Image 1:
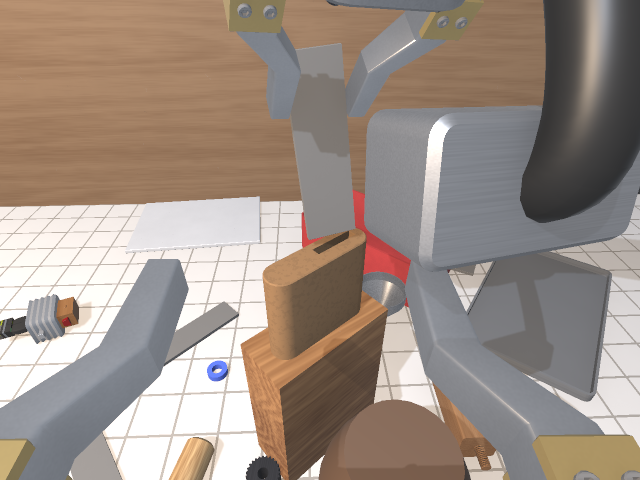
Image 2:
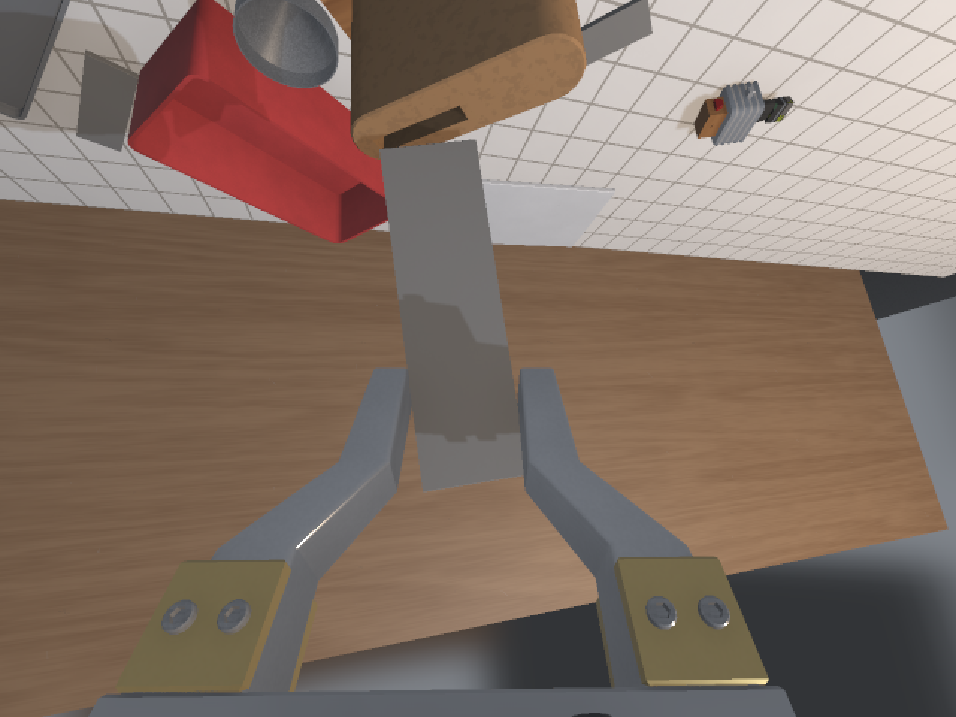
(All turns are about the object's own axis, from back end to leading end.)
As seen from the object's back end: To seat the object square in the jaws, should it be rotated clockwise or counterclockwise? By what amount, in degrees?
counterclockwise, 2°
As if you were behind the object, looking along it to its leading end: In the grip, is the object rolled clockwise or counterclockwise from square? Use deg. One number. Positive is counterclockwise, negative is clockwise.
-2
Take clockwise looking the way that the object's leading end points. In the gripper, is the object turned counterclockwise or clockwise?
clockwise
